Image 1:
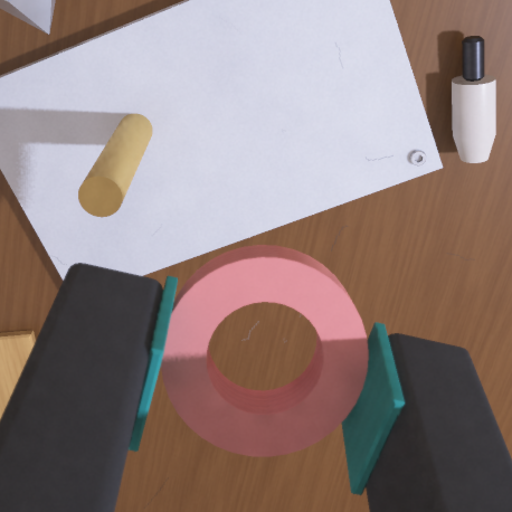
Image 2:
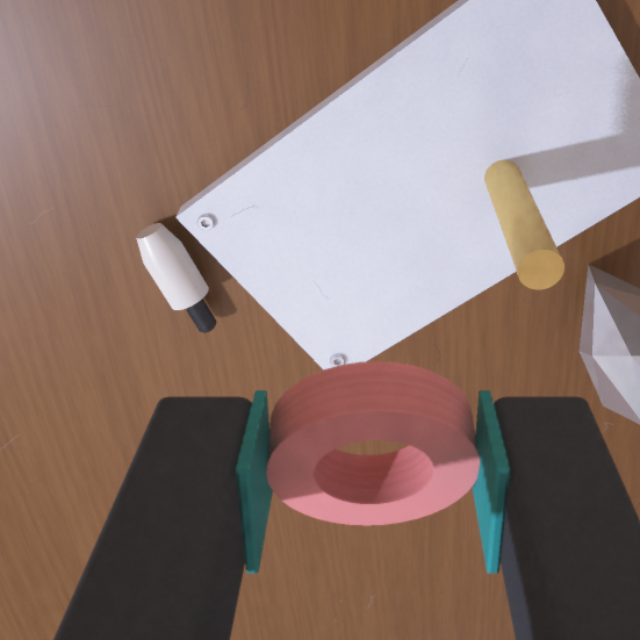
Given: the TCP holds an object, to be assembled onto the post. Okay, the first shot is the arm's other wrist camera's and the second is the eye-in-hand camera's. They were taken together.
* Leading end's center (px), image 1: (262, 338)
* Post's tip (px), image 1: (100, 196)
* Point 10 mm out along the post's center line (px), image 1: (89, 217)
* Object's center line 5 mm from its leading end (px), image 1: (264, 350)
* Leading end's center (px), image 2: (371, 423)
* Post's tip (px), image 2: (541, 269)
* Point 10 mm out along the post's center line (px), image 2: (552, 297)
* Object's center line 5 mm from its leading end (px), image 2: (372, 453)
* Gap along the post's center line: 4.1 cm
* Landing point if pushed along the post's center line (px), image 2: (369, 280)
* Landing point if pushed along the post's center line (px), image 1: (260, 225)
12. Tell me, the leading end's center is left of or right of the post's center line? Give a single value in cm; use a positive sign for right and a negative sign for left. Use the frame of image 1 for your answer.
3.3
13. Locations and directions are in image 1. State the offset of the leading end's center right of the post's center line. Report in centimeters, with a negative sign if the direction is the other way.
3.3
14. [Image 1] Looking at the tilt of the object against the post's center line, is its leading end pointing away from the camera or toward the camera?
Away
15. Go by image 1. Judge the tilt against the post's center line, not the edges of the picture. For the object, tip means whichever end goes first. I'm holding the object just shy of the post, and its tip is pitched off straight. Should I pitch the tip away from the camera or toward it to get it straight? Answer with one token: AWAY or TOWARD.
TOWARD
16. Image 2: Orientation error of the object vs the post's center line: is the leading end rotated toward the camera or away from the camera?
Toward
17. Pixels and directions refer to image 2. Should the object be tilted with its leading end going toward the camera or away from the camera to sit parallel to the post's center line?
Away
